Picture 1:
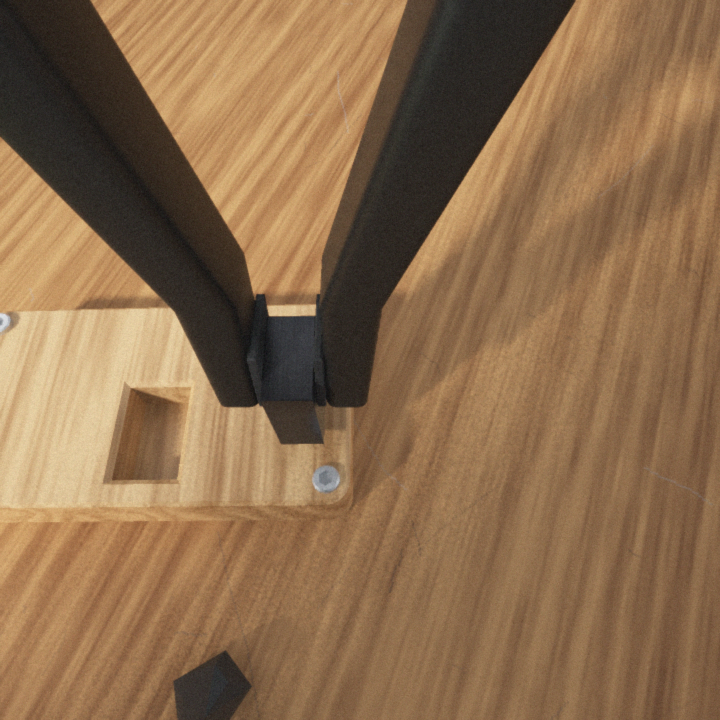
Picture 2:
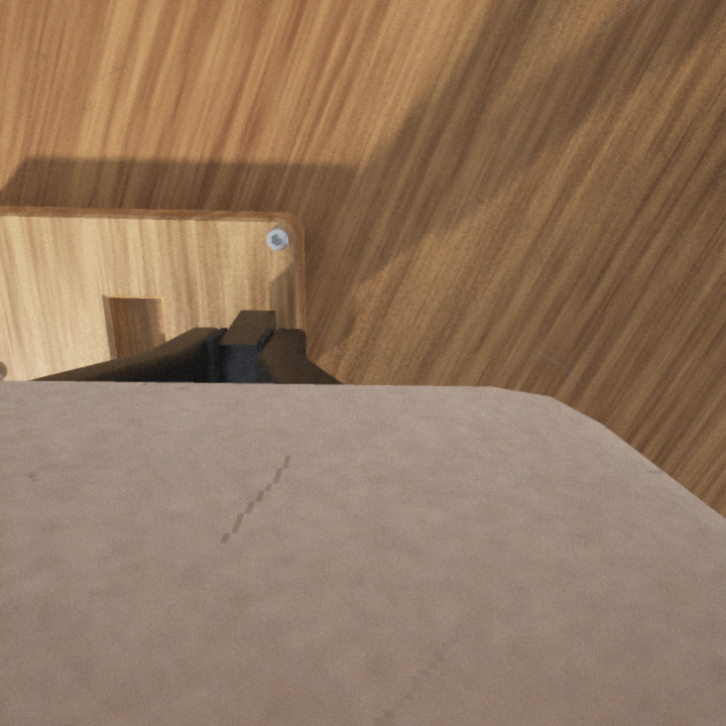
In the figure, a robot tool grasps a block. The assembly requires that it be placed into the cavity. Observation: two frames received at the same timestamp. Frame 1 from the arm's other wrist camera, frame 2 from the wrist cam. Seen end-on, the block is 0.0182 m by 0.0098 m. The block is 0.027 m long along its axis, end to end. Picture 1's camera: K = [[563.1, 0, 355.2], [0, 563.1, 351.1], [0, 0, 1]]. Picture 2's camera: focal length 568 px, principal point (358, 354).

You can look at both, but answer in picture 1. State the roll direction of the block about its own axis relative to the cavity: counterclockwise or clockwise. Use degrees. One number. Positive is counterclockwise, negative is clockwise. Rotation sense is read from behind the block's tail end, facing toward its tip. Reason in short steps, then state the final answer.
Across its tip, its midline runs from (283, 407) to (325, 406)
Matched to the cavity, that would run from (283, 407) to (325, 406)
So it's rolled about 0°
Final answer: 0
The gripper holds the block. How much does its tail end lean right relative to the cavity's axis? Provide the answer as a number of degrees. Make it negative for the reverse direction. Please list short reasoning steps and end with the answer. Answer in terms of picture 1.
Tip at (304, 407)
20 mm back along its center line: (293, 372)
If it were straight, that would be at (292, 369)
The difference has a component of 1.4 px right
At about 4.88 px/mm, that's 1.4 / 4.88 = 0.3 mm
Its tail end leans asin(0.3 / 20) = 1° that way, so its tip points left
Final answer: 1
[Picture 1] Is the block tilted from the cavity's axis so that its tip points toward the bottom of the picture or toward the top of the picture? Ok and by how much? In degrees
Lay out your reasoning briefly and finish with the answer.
Tip at (304, 407)
20 mm back along its center line: (293, 372)
If it were straight, that would be at (292, 369)
The difference has a component of 2.7 px toward the bottom of the picture
At about 4.41 px/mm, that's 2.7 / 4.41 = 0.6 mm
Its tail end leans asin(0.6 / 20) = 2° that way, so its tip points toward the top of the picture
Final answer: 2 degrees up
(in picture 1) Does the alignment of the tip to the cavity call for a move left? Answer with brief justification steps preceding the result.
Tip at (304, 407), cavity at (151, 429)
Gap along the axis ≈ 6.6 mm
Pushed straight in, it lands at (307, 417)
Its miss has a component of 155.2 px right
Scale that way ≈ 4.03 px/mm
Offset = 155.2 / 4.03 = 38.5 mm
Final answer: yes
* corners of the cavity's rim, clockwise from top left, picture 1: (128, 385), (189, 384), (175, 477), (109, 478)
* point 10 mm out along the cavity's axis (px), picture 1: (135, 414)
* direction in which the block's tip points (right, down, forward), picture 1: [0.03, 0.44, 0.90]
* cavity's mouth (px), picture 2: (137, 338)
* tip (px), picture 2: (260, 340)
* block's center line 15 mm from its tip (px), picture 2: (250, 360)
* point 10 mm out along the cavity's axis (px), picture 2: (124, 349)
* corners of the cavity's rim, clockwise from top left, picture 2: (106, 298), (159, 299), (167, 375), (117, 374)
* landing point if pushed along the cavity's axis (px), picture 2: (264, 333)
